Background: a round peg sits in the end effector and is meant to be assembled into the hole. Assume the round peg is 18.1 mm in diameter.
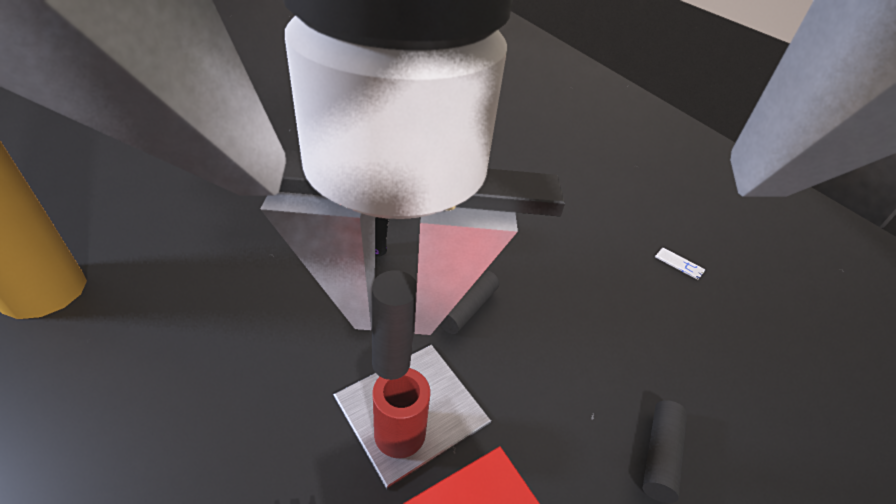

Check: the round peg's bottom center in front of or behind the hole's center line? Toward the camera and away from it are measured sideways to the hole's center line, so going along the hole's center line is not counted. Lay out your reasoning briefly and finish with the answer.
Bottom at (391,362), hole at (401,391)
Gap along the axis ≈ 28.4 mm
Pushed straight in, it lands at (391,394)
Its miss has a component of 3.3 px toward the viewer
Scale that way ≈ 1.73 px/mm
Offset = 3.3 / 1.73 = 1.9 mm
Answer: in front

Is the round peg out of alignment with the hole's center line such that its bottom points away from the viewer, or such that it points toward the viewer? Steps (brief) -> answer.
Bottom at (391,362)
50 mm back along its center line: (394,296)
If it were straight, that would be at (392,291)
The difference has a component of 5.1 px toward the viewer
At about 1.84 px/mm, that's 5.1 / 1.84 = 2.8 mm
Its upper end leans asin(2.8 / 50) = 3° that way, so its bottom points away from the viewer
Answer: away

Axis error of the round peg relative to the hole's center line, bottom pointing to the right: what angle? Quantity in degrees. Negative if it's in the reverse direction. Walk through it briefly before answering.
Bottom at (391,362)
50 mm back along its center line: (394,296)
If it were straight, that would be at (392,291)
The difference has a component of 2.9 px to the right
At about 2.5 px/mm, that's 2.9 / 2.5 = 1.2 mm
Its upper end leans asin(1.2 / 50) = 1° that way, so its bottom points to the left
Answer: -1

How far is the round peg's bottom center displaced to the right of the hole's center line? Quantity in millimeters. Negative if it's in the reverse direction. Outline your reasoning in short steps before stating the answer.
Bottom at (391,362), hole at (401,391)
Gap along the axis ≈ 28.4 mm
Pushed straight in, it lands at (391,394)
Its miss has a component of 10.6 px to the left
Scale that way ≈ 1.95 px/mm
Offset = 10.6 / 1.95 = 5.4 mm
Answer: -5.4

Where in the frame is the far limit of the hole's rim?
(401,375)

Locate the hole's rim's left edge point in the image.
(383,391)

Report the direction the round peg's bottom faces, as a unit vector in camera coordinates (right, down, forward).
[-0.11, 0.70, 0.71]
